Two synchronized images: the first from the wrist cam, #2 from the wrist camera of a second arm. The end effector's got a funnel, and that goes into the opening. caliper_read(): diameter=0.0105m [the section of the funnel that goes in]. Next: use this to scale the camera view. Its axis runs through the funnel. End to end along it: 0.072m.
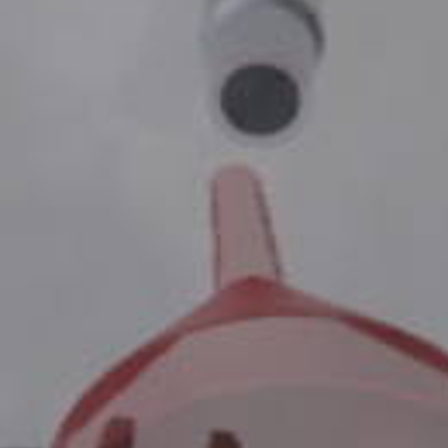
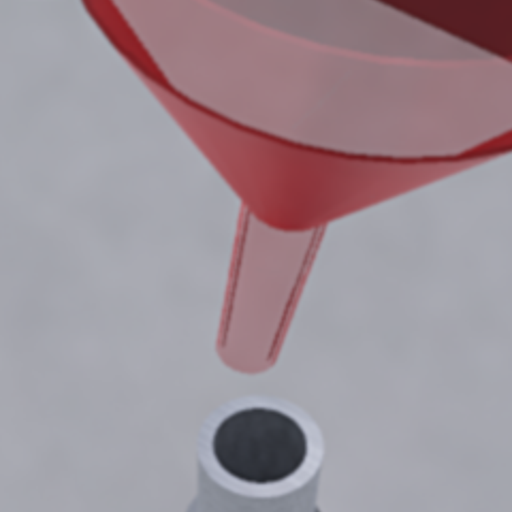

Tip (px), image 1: (235, 185)
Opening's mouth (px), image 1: (259, 100)
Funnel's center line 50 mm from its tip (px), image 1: (268, 418)
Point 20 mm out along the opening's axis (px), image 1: (257, 155)
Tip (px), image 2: (247, 348)
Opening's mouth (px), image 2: (259, 444)
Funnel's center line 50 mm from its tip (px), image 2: (328, 51)
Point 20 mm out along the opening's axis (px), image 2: (266, 360)
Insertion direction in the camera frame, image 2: [0.06, 0.58, 0.81]
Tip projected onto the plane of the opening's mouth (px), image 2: (241, 461)
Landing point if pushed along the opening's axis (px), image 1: (240, 111)
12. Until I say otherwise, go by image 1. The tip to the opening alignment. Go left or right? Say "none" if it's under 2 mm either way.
Right
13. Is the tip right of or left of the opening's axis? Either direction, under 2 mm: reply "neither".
Left
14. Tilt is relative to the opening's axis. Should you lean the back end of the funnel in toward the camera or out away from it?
toward
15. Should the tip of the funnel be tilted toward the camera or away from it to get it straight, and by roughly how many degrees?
Away from the camera, 4.5°
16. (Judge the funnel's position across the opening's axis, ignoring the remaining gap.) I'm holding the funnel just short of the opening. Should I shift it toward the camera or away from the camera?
I should shift it toward the camera.
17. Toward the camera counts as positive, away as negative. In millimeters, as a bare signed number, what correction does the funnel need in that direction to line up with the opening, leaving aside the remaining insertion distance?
2.5
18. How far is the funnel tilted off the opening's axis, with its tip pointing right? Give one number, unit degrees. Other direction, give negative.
-6.7
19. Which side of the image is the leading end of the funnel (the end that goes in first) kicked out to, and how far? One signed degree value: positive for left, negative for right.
6.7°
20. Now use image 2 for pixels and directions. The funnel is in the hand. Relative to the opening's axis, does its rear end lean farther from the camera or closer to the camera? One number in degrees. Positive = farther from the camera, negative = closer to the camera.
-2.8
